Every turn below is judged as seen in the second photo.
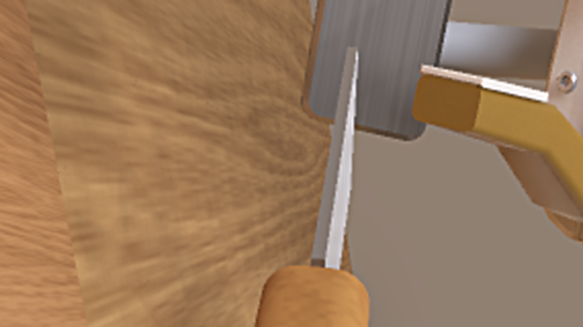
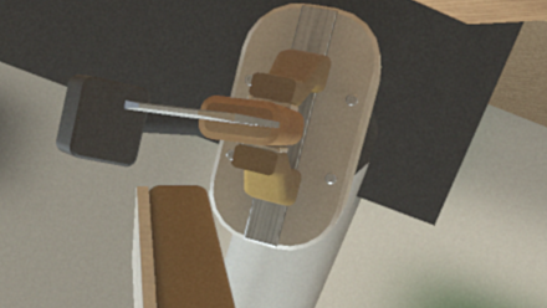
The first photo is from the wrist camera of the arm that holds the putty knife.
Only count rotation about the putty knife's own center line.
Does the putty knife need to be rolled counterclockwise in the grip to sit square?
No
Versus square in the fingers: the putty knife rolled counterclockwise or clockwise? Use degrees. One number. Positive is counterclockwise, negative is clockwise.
+5.5
